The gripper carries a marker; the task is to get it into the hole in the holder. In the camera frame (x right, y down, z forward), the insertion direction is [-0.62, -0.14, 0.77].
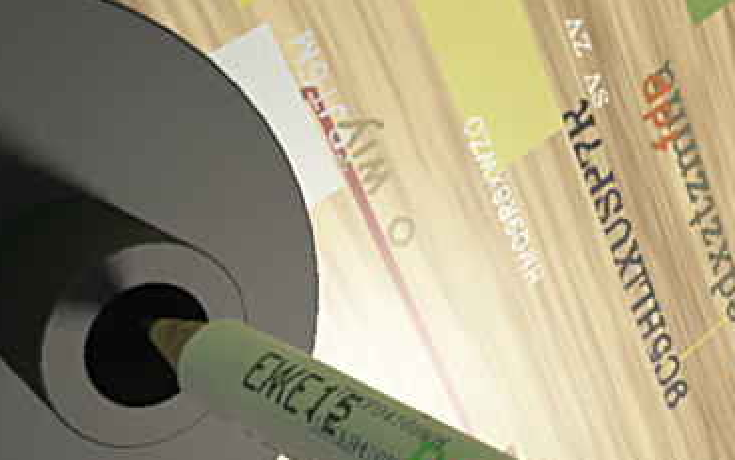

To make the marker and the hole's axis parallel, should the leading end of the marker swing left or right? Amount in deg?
right, 9.1 deg
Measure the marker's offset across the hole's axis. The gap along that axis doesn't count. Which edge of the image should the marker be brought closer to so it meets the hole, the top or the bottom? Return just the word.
bottom
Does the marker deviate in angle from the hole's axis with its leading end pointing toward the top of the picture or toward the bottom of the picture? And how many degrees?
up, 4.0 deg
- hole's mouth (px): [149, 345]
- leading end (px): [144, 321]
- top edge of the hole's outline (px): [145, 282]
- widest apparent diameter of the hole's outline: 137 px
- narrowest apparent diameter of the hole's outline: 116 px
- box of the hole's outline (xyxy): [83, 282, 210, 408]
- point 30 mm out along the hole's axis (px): [243, 413]
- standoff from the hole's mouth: 1.4 mm
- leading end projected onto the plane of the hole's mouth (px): [141, 318]
